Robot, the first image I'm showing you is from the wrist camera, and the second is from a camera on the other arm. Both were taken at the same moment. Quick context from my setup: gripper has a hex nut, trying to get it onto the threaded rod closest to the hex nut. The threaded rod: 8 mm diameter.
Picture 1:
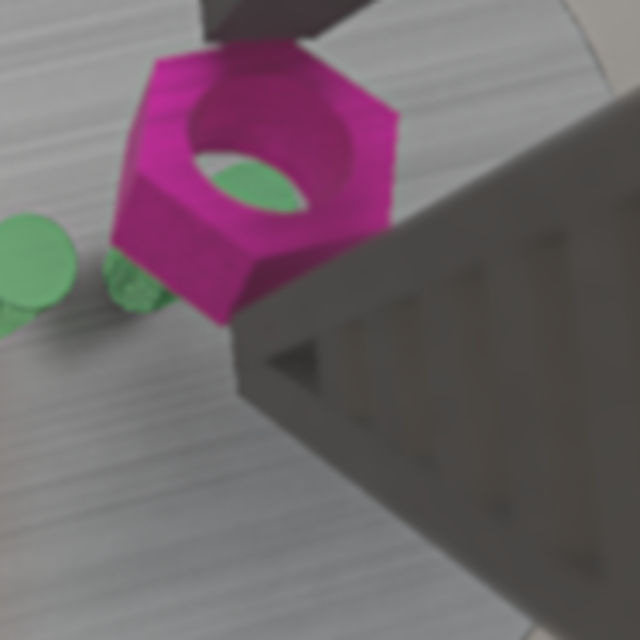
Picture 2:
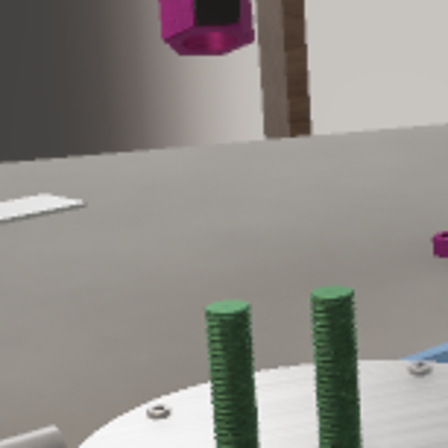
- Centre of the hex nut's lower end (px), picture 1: [233, 218]
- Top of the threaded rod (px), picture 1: [29, 261]
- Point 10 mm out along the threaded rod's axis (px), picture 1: [62, 237]
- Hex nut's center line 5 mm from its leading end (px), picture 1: [260, 162]
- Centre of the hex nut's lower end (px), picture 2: [209, 42]
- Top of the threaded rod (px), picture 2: [227, 306]
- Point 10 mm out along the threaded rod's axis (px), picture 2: [222, 248]
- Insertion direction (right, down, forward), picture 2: [0.04, 0.97, 0.22]
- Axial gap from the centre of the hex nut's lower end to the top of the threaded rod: 44 mm
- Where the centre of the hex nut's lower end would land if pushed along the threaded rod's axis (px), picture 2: [229, 315]
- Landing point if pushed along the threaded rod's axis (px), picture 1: [36, 333]
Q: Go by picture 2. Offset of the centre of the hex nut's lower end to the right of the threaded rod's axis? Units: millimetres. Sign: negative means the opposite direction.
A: 0
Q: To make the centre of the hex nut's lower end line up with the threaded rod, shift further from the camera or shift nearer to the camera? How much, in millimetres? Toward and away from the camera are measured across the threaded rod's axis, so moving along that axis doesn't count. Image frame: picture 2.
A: 6 mm further
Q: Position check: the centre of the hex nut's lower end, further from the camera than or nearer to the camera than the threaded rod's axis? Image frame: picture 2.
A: Nearer
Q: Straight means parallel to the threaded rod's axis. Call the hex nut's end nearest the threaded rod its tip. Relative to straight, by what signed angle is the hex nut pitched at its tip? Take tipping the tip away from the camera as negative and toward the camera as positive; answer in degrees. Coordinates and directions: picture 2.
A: +24°
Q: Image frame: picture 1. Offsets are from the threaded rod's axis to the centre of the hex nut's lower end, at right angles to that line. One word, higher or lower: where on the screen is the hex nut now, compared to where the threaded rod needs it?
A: lower
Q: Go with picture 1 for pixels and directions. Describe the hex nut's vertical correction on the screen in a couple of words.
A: Move it up
